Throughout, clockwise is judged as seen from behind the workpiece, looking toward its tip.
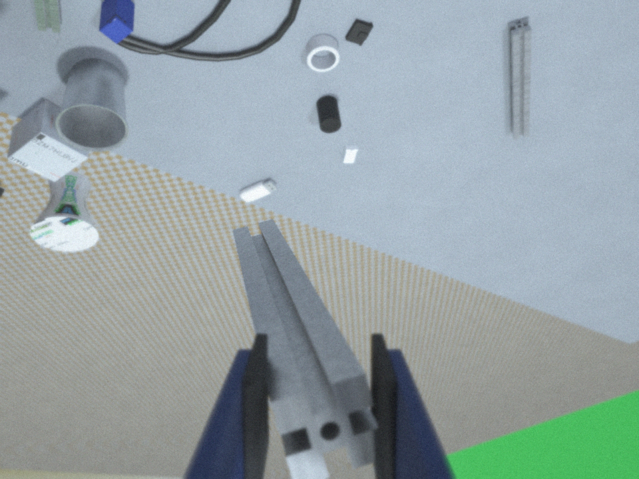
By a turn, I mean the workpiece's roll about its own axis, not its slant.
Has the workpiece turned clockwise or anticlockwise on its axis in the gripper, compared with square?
Anticlockwise
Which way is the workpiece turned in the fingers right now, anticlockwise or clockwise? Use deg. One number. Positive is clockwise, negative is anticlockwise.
-14
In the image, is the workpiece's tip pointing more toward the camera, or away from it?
Away
